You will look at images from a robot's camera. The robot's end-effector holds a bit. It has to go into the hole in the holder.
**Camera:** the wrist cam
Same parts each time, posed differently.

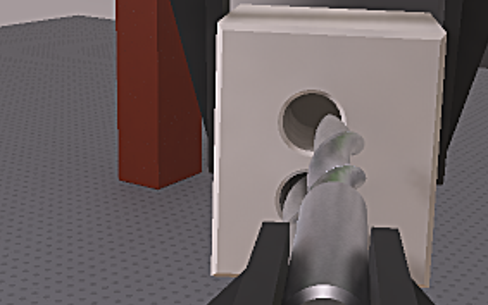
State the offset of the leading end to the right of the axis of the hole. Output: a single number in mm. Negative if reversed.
+5.7
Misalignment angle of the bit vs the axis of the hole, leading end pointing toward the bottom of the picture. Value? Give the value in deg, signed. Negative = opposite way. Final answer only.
0
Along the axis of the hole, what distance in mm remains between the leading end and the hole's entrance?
Can't tell exactly when looking along the axis: probably 3 to 23 mm. A look from the side would help.

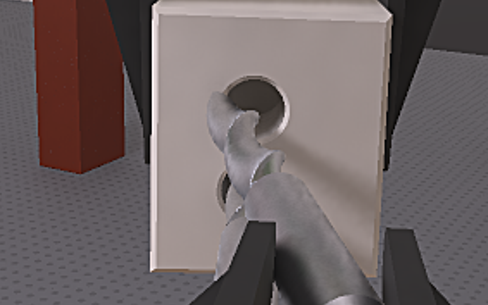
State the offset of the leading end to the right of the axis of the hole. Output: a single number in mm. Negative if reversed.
-5.1
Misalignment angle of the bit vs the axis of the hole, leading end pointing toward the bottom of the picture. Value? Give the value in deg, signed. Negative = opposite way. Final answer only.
-3
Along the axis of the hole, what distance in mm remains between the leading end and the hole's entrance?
Can't tell exactly when looking along the axis: probably 0 to 17 mm. A look from the side would help.

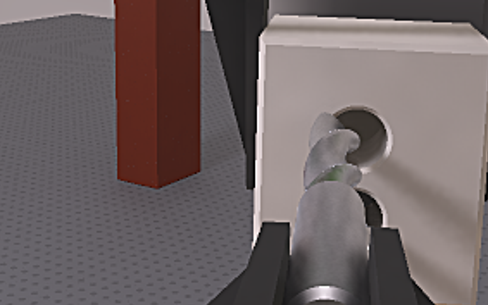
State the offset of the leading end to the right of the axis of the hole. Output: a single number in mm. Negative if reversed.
-4.3
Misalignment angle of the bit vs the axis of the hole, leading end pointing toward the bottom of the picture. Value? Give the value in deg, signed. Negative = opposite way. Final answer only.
0
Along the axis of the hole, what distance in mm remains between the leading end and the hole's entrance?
Can't tell exactly when looking along the axis: probably 0 to 17 mm. A look from the side would help.

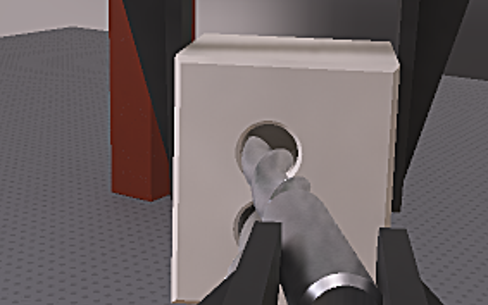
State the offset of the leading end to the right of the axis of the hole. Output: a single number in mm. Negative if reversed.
-0.1
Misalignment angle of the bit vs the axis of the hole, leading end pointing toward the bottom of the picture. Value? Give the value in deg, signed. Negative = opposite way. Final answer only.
+3
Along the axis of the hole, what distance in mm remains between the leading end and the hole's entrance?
Can't tell exactly when looking along the axis: probably 7 to 27 mm. A look from the side would help.

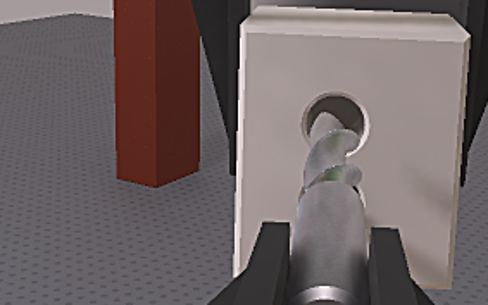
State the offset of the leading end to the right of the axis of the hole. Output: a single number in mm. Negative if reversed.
0.0
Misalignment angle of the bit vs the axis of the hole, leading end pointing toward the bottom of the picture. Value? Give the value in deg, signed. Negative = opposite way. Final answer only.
0
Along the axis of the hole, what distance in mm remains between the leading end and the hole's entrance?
Can't tell exactly when looking along the axis: probably 3 to 23 mm. A look from the side would help.

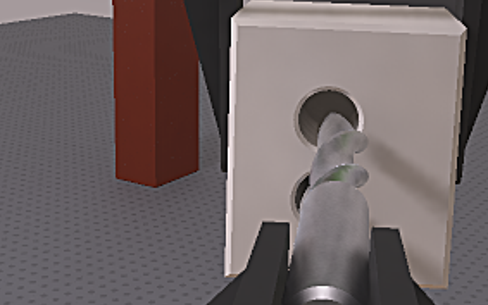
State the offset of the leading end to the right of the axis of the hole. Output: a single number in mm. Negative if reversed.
+3.0
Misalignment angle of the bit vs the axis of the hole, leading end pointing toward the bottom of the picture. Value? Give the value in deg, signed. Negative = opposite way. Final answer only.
0
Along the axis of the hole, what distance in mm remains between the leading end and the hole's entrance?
Can't tell exactly when looking along the axis: probably 0 to 19 mm. A look from the side would help.

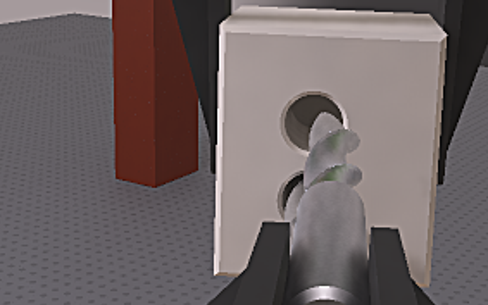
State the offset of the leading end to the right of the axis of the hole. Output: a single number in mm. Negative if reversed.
+4.4
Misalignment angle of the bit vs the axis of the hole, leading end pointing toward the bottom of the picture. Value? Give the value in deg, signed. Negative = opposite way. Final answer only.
0
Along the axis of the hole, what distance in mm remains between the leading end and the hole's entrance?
Can't tell exactly when looking along the axis: probably 5 to 25 mm. A look from the side would help.

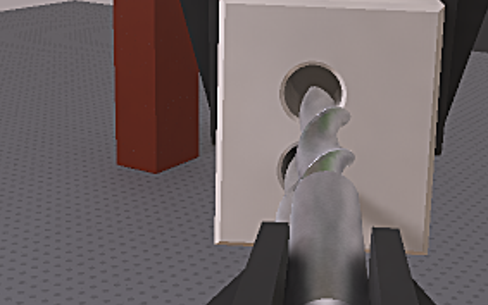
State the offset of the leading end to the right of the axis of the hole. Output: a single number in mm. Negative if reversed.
+2.7
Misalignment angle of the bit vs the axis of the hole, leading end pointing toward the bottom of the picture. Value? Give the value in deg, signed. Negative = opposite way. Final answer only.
-3
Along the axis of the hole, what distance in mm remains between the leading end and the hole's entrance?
Can't tell exactly when looking along the axis: probably 8 to 29 mm. A look from the side would help.
